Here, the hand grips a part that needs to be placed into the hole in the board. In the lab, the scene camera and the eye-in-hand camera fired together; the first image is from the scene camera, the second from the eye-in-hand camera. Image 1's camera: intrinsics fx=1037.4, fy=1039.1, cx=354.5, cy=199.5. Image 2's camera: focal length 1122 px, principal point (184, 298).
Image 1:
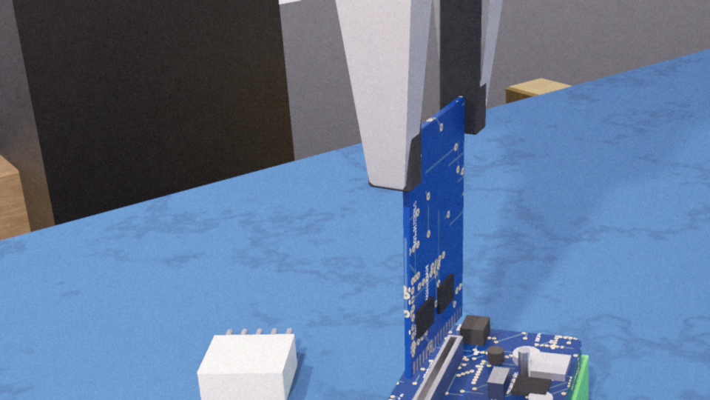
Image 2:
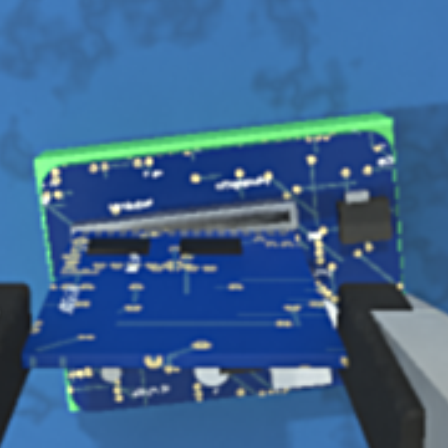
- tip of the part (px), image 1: (435, 345)
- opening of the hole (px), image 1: (436, 369)
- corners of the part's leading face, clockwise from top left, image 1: (456, 314), (462, 316), (411, 379), (405, 378)
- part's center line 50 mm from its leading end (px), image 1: (435, 167)
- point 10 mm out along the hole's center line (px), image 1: (434, 335)
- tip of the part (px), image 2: (184, 235)
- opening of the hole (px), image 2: (184, 228)
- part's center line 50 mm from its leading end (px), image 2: (184, 325)
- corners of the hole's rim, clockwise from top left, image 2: (78, 234), (289, 210), (290, 222), (79, 245)
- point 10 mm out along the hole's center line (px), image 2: (184, 238)
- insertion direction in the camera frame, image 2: [0.00, -0.23, 0.97]
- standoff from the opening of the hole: 7.1 mm
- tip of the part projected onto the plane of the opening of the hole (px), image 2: (184, 227)
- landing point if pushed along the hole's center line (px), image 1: (436, 369)
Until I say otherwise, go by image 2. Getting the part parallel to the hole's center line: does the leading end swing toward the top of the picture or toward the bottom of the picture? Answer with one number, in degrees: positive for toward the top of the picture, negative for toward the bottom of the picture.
-3
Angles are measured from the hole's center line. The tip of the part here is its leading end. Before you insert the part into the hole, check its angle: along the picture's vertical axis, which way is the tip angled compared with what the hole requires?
Up
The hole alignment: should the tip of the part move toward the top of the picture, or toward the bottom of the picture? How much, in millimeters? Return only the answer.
down, 0.1 mm
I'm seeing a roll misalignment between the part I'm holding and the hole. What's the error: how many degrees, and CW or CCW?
7° CW
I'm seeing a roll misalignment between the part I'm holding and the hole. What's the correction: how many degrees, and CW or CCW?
7° CCW
